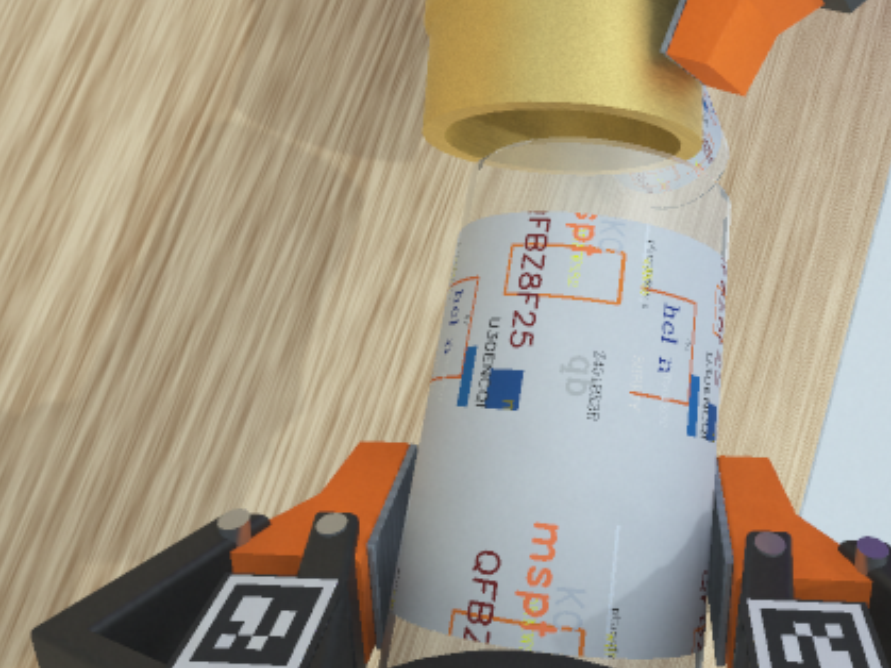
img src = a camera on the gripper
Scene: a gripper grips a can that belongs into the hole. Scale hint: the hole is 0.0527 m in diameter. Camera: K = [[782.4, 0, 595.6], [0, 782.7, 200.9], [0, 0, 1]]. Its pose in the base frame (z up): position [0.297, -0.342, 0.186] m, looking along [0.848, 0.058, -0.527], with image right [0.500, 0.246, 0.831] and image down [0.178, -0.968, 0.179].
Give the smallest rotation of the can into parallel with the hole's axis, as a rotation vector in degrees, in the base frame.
[1, 3, 10]

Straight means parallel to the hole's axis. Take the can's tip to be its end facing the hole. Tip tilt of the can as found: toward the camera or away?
As found, the tip is tilted 9° away from the camera.

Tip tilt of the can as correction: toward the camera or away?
As correction, the tip should be tilted 9° toward the camera.

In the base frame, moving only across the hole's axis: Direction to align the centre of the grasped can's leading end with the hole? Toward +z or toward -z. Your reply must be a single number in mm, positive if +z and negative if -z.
-15.8

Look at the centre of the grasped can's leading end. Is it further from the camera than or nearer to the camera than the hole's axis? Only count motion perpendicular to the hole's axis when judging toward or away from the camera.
Nearer

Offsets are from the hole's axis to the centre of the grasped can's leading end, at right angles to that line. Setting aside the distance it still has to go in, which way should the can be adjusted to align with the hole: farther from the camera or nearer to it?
Farther

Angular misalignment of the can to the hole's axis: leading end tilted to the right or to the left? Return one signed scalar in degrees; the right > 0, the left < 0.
5

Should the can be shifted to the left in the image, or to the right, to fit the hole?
It should be shifted to the left.

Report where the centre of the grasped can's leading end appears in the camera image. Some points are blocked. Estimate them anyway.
x=600, y=189

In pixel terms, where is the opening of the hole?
x=563, y=144

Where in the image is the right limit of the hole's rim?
x=679, y=149

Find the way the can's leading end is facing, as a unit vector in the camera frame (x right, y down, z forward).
[0.12, -0.93, 0.35]

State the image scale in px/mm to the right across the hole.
4.5

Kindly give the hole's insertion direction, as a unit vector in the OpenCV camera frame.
[0.04, -0.98, 0.18]

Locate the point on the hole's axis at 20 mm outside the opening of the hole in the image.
x=559, y=232

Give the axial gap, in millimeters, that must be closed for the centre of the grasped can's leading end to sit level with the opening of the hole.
13.5 mm

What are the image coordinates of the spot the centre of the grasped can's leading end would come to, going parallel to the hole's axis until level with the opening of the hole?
x=602, y=123
